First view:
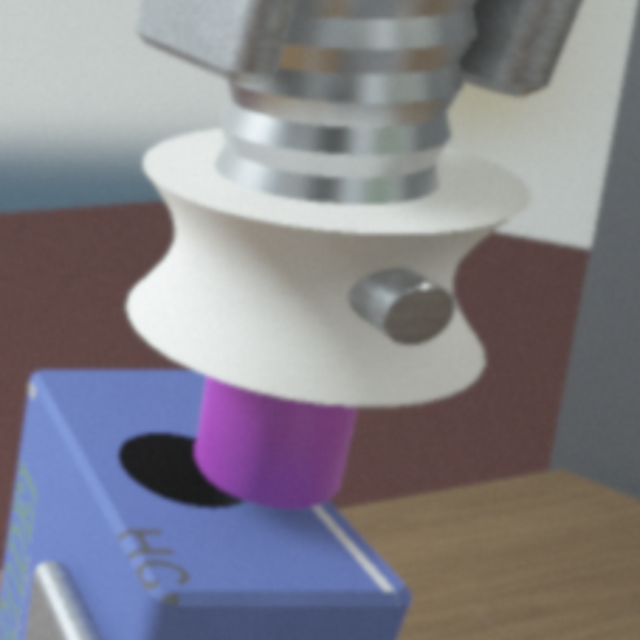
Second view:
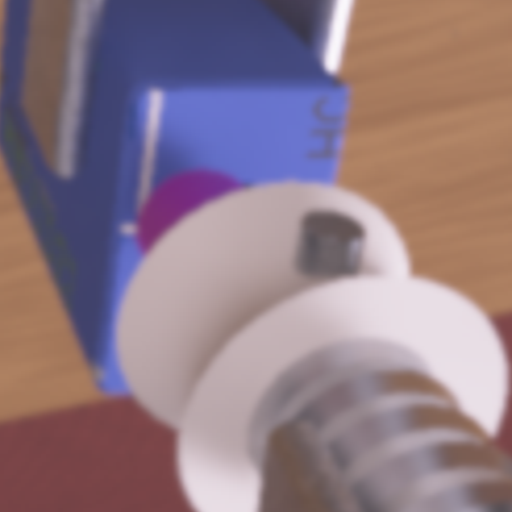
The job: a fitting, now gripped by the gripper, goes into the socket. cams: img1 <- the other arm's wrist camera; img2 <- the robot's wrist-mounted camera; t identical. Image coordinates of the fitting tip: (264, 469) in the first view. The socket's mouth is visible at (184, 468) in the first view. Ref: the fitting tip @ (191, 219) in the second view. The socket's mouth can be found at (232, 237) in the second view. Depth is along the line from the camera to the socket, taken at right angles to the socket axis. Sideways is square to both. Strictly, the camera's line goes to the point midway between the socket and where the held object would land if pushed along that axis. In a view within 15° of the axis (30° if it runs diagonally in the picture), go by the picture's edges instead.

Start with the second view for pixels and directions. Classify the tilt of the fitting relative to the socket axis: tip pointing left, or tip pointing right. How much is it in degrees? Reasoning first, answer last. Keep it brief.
Tip at (191, 219)
30 mm back along its center line: (347, 426)
If it were straight, that would be at (321, 426)
The difference has a component of 21.8 px right
At about 13.21 px/mm, that's 21.8 / 13.21 = 1.7 mm
Its tail end leans asin(1.7 / 30) = 3° that way, so its tip points left
Answer: left, 3°
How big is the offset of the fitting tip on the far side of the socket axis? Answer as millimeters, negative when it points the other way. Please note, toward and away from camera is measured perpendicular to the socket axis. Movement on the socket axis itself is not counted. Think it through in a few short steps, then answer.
The second view: tip at (191, 219), socket at (232, 237)
The first view: tip at (264, 469), socket at (184, 468)
Let g be the gap along the axis, d the offset away from the second view's camera, and s the offset to the right in the second view
s ≈ -2.4 mm
In the second view it looks -3.3 mm out along the axis: 0.62 g + 0.79 d + 0.01 s = -3.3
In the first view it looks 6.5 mm across the axis (right is positive): -0.91 d - 0.42 s = 6.5
Solving: g = 2.4 mm, d = -6.0 mm
Answer: -6.0
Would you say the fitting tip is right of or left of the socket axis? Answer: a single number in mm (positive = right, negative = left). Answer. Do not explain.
-2.4
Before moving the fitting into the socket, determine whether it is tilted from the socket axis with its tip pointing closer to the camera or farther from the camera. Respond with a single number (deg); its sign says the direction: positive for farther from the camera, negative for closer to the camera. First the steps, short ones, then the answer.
If it were straight, the fitting would be seen about 37° from end-on
It's seen about 39° from end-on
Its tail end leans 39 - 37 = 2° farther from the camera, so its tip points closer to the camera
Answer: -2
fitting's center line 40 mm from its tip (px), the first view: (345, 40)
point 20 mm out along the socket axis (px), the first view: (226, 284)
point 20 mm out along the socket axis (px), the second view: (315, 362)
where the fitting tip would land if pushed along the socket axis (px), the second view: (183, 206)
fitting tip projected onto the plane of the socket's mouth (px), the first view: (258, 491)
